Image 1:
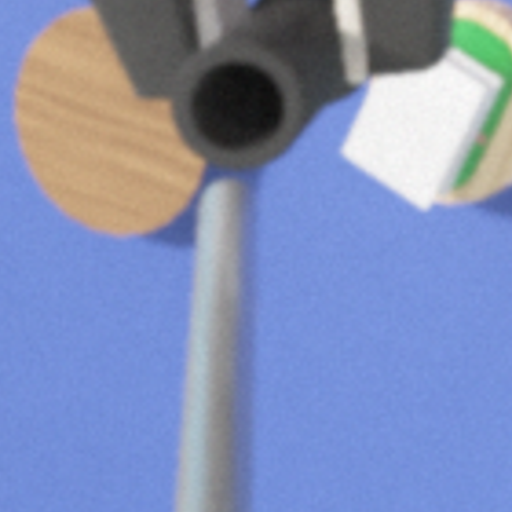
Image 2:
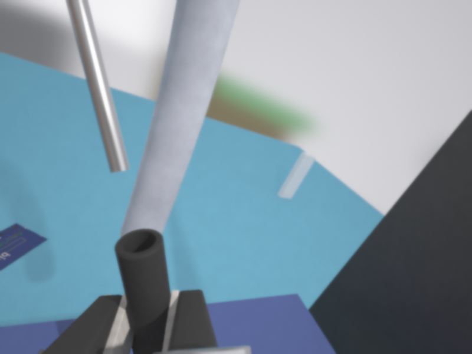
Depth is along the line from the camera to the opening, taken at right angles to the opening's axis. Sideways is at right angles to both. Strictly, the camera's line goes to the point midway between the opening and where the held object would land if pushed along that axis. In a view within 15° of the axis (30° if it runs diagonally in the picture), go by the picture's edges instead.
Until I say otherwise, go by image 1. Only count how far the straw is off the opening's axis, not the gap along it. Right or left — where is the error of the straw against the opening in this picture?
Right

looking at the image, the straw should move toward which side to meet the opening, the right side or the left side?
the left side

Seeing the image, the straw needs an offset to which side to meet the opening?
The left

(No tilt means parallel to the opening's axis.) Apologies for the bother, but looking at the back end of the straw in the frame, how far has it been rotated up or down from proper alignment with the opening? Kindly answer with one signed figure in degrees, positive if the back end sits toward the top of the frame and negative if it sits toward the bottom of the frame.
-15°

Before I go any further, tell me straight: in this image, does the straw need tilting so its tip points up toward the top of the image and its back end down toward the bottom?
No

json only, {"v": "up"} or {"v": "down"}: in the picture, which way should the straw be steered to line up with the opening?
{"v": "up"}

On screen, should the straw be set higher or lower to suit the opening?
higher

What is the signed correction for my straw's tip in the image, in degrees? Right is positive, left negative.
11°

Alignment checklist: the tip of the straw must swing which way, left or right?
right
